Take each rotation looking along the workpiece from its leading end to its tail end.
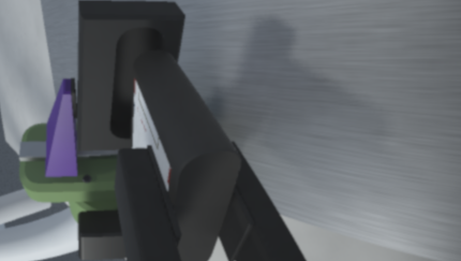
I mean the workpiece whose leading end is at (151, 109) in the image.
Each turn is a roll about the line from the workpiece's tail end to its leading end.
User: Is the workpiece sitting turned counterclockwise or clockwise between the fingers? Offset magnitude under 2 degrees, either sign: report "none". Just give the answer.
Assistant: clockwise
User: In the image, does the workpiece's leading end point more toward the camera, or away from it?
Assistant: away
